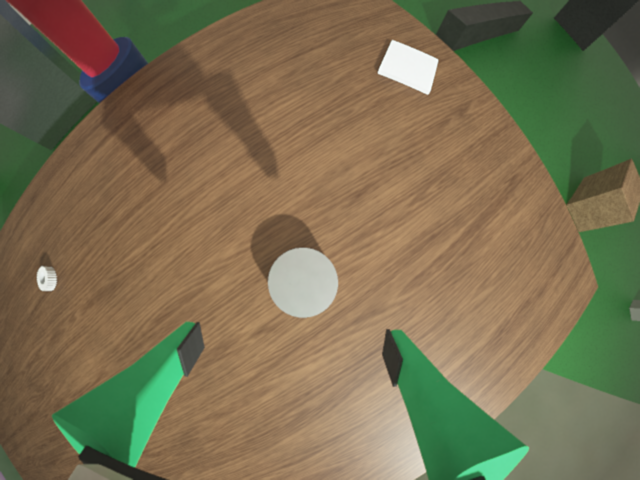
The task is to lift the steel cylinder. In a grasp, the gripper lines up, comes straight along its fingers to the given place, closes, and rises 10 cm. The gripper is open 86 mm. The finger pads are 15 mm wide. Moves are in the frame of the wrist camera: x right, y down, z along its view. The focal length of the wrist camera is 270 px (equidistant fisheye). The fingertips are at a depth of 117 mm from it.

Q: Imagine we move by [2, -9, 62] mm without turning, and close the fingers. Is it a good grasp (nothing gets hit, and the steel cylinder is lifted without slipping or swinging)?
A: No

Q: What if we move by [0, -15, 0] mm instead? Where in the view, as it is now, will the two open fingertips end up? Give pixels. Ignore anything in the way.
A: [200, 304] and [385, 311]

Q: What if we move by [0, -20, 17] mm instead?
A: [212, 288] and [378, 294]

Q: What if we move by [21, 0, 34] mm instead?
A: [258, 318] and [404, 319]

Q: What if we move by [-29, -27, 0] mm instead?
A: [149, 277] and [321, 287]

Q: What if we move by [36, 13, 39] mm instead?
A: [286, 336] and [423, 334]

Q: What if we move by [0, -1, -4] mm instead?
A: [199, 335] and [385, 342]

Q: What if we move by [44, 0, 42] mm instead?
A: [298, 315] and [433, 313]

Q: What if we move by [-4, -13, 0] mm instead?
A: [192, 309] and [376, 316]
